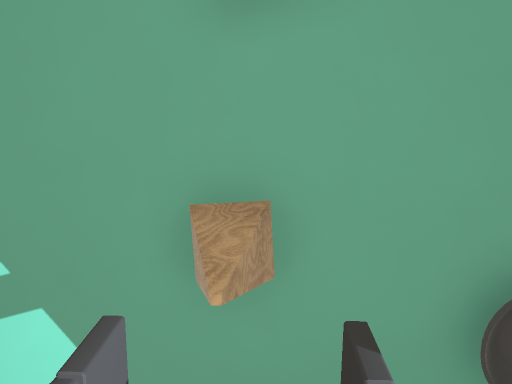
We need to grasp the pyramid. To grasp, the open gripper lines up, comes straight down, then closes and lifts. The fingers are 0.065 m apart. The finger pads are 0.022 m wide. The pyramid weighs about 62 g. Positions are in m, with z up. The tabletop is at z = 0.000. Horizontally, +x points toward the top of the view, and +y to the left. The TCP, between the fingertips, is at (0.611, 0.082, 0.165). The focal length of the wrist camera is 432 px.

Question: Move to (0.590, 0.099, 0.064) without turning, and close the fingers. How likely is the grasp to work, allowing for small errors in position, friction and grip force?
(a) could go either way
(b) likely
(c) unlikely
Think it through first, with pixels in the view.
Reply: Open fingertips: (159, 282) and (278, 284)
Their height above the table: 0.064 m
Way in: clear.
The fingers overlap it by 0.028 m from their tips.
Width at the pads: 0.021 m
Once gripped, the pads press on it about 15° from head-on.
Weight: about 62 g
Center of mass: (229, 254), 0.002 m horizontally from the middle of where it's gripped
The pads can hold that.
Answer: b

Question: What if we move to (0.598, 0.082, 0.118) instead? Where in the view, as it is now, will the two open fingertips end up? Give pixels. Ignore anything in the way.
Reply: (165, 317) and (321, 321)

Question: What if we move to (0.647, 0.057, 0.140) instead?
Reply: (215, 215) and (406, 218)

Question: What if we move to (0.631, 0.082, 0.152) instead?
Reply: (135, 273) and (335, 277)

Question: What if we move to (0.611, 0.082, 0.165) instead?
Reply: (127, 352) and (341, 357)
